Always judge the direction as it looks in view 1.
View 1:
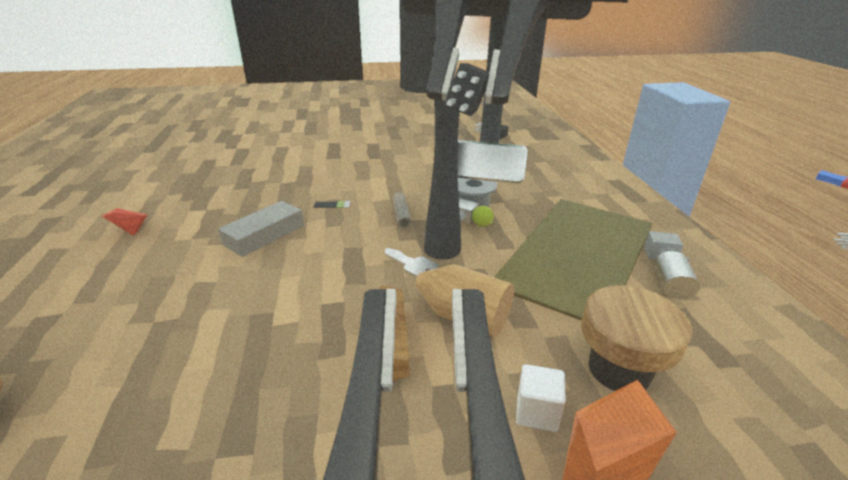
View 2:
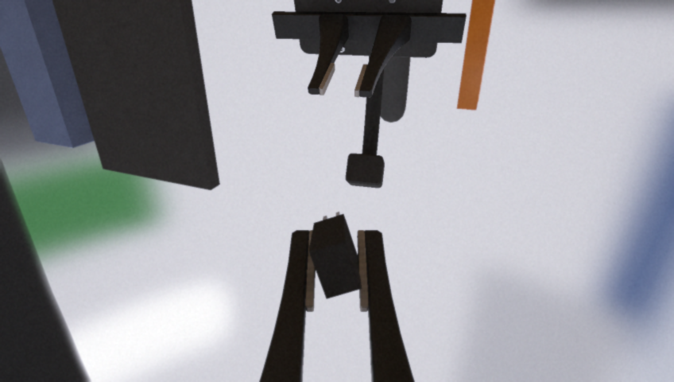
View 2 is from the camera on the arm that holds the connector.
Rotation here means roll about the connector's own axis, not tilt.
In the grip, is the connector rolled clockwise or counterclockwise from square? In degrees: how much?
Clockwise, 18°
